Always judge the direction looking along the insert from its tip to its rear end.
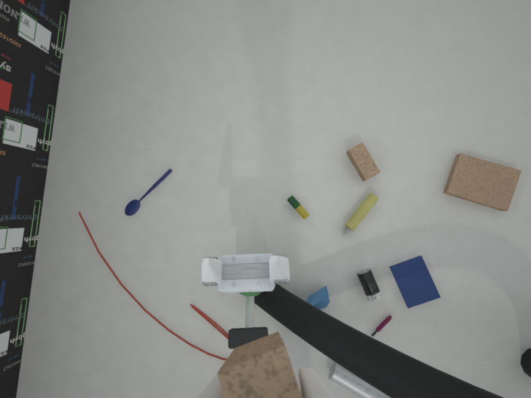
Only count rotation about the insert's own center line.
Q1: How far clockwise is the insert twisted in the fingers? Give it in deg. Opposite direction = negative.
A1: 19.1
